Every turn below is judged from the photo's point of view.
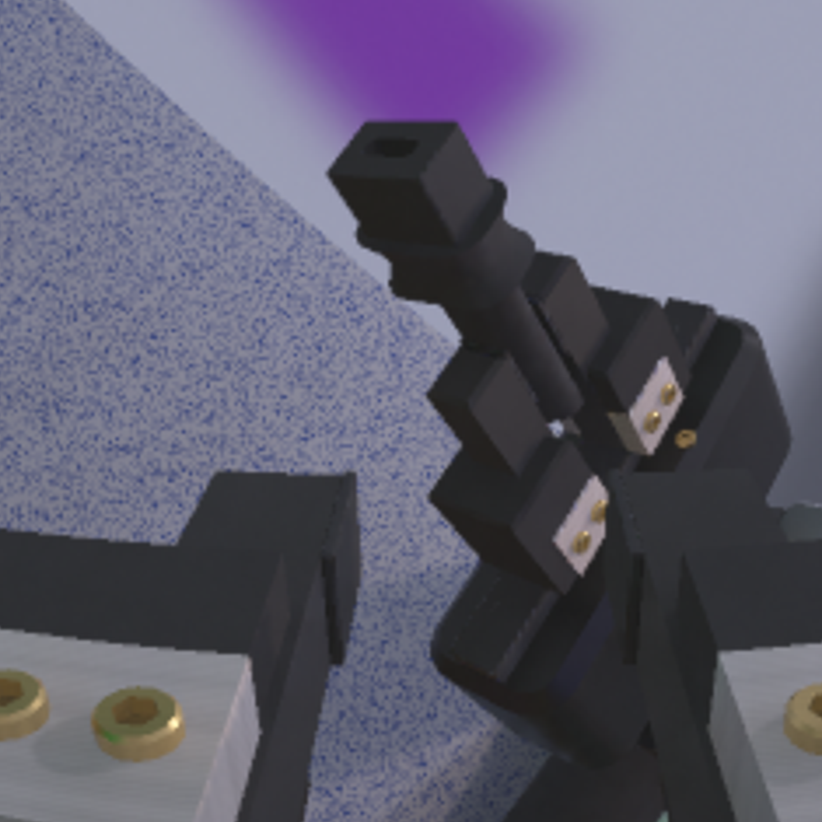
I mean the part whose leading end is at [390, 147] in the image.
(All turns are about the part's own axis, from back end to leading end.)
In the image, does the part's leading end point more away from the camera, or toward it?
toward
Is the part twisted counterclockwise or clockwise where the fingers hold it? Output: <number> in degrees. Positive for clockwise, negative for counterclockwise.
-6
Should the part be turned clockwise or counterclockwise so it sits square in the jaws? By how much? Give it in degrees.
6 degrees clockwise
